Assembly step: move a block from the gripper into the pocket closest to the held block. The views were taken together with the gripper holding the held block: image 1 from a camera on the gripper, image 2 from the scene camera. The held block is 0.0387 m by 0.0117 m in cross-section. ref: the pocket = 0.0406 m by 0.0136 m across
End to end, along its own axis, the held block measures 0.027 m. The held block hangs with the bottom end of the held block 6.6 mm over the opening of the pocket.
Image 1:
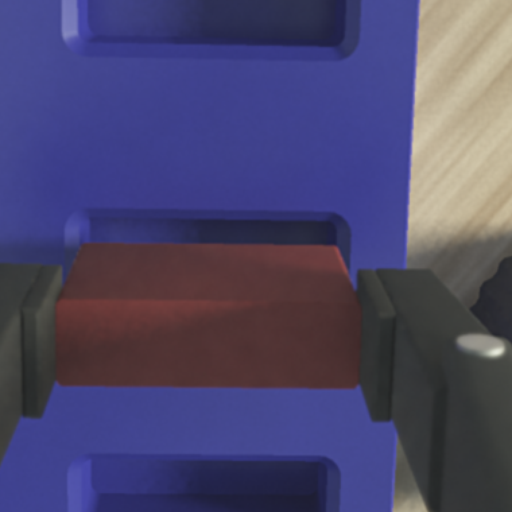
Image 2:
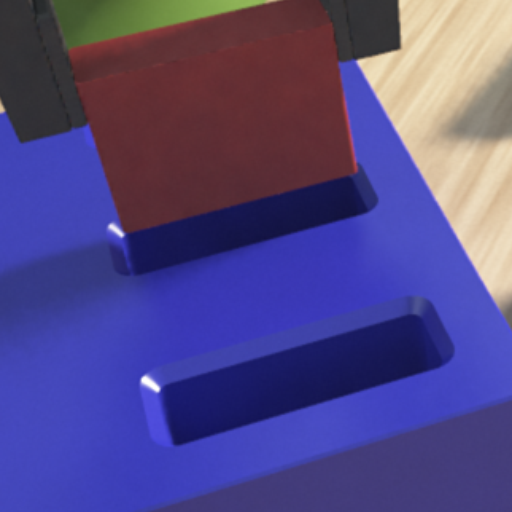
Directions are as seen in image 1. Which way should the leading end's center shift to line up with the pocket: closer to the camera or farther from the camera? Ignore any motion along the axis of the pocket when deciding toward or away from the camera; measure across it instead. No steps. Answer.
Closer
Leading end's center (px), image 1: (209, 281)
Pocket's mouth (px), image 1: (207, 264)
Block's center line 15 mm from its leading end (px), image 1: (208, 313)
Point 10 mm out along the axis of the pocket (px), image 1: (207, 283)
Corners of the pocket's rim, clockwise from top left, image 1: (77, 220), (339, 224), (335, 307), (78, 304)
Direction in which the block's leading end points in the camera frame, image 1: [-0.02, -0.20, 0.98]
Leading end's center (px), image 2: (236, 184)
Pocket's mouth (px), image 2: (242, 215)
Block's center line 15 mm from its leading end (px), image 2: (217, 105)
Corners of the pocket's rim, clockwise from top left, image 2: (116, 224), (348, 164), (369, 205), (127, 270)
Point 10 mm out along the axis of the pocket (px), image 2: (230, 165)
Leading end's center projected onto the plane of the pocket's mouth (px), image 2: (244, 217)
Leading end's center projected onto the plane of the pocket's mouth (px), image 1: (209, 268)
